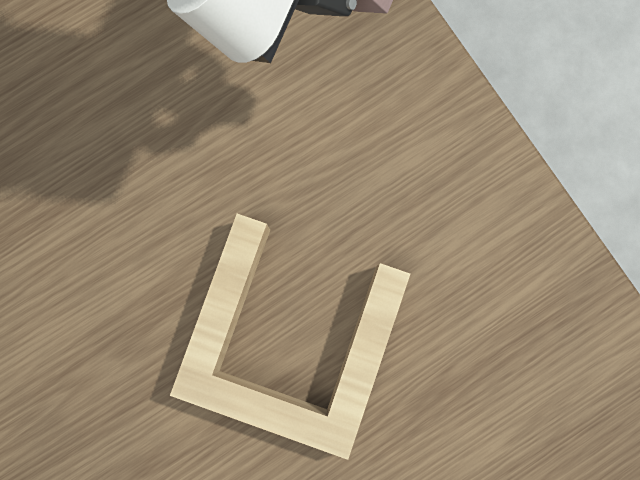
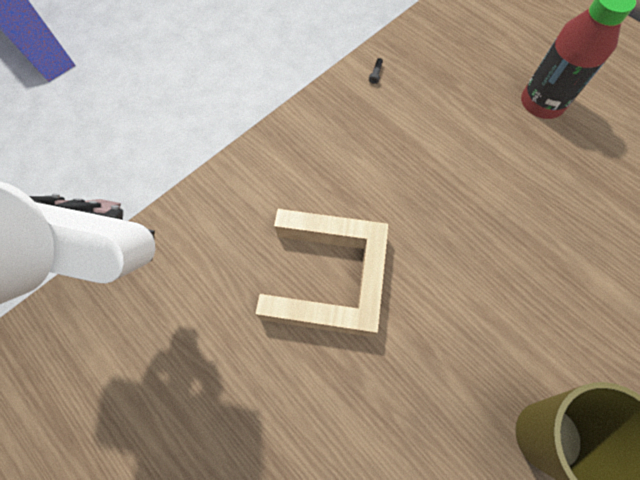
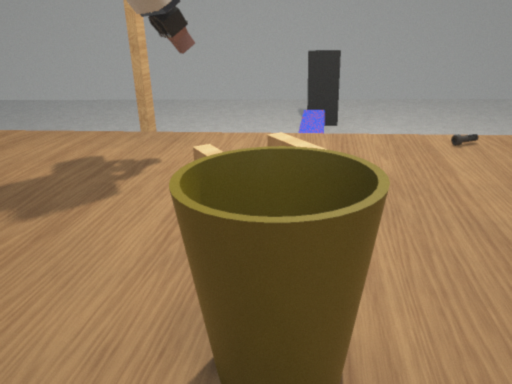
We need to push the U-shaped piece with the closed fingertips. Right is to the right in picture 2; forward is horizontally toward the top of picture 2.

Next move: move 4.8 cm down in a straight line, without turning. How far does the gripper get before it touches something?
All the way
